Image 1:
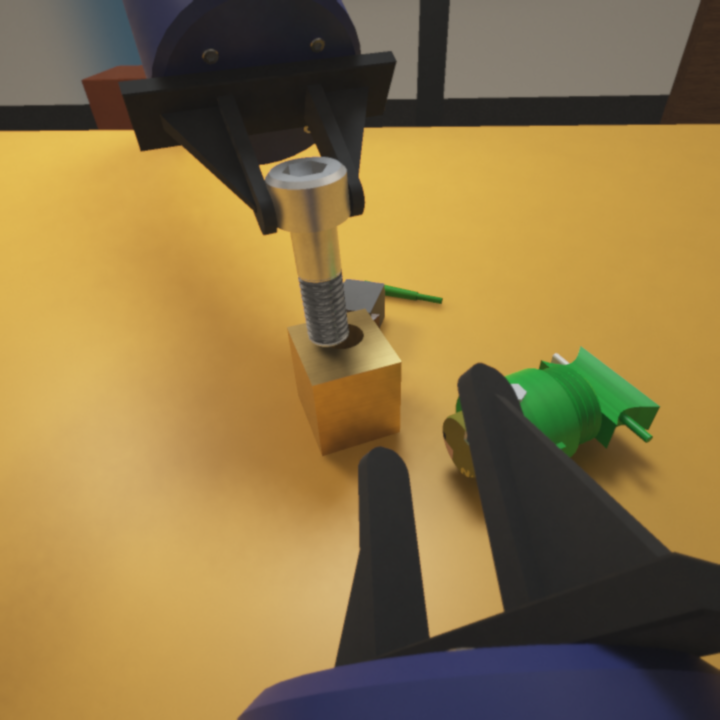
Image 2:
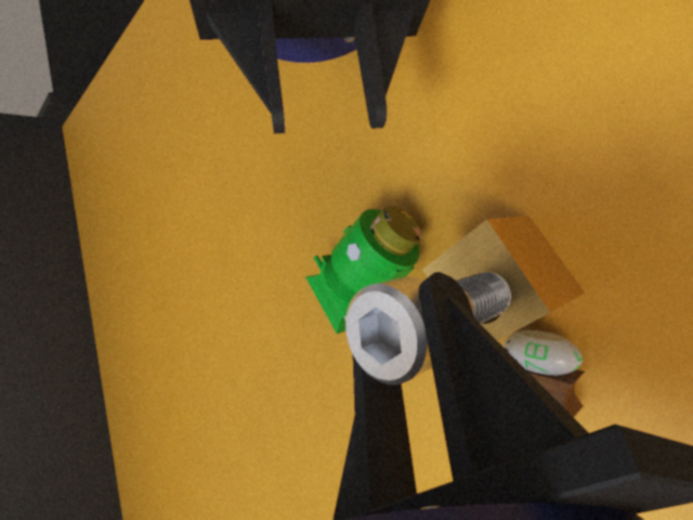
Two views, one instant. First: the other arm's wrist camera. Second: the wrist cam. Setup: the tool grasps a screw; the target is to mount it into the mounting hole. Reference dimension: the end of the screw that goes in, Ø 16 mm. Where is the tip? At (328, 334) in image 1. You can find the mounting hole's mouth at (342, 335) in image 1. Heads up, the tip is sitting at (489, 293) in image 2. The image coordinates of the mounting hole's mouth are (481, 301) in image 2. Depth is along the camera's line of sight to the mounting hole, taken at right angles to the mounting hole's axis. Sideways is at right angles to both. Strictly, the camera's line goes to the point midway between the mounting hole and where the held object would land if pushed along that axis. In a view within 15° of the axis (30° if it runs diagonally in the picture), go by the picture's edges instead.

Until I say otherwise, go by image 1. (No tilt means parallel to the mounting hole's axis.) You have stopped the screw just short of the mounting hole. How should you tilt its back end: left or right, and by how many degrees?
Right, 2°

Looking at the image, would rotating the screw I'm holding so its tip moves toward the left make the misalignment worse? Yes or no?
No

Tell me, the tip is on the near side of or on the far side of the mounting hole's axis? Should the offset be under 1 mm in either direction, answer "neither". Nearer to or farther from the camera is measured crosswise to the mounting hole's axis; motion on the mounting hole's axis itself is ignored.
near side

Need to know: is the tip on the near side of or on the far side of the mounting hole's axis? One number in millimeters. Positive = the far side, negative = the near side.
-2.1

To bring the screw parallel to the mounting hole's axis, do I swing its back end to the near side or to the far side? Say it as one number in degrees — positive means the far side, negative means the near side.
0
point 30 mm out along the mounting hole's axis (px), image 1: (337, 267)
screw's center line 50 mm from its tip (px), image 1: (310, 208)
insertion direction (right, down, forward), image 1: [0.04, 0.77, 0.64]
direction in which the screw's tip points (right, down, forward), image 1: [0.07, 0.77, 0.64]
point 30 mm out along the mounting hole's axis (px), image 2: (436, 318)
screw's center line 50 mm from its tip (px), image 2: (408, 324)
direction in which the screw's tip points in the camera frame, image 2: [0.68, -0.10, 0.73]
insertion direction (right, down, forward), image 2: [0.70, -0.11, 0.71]
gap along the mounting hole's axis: 2.7 mm
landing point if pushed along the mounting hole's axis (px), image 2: (492, 292)
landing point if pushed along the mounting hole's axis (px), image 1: (329, 340)

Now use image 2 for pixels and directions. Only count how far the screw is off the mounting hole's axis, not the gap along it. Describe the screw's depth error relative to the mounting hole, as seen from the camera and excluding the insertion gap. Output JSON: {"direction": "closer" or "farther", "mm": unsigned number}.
{"direction": "closer", "mm": 5.6}
